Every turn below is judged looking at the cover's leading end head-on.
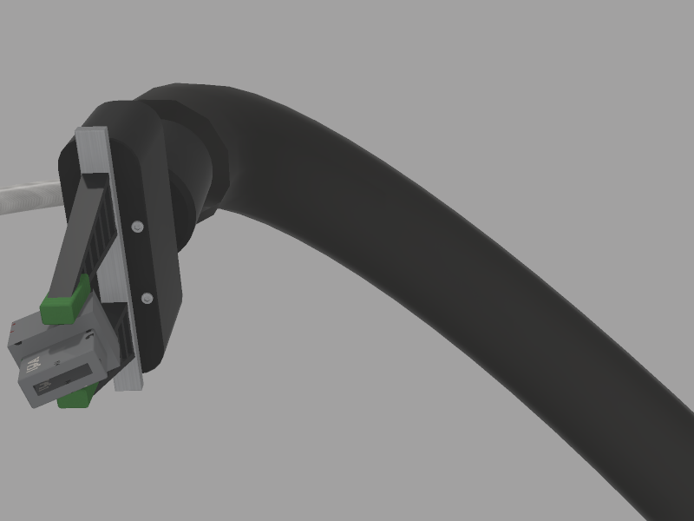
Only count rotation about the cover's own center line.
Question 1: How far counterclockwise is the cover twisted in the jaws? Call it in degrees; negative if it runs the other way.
16

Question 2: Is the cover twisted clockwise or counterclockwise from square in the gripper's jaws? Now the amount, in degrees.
16 degrees counterclockwise
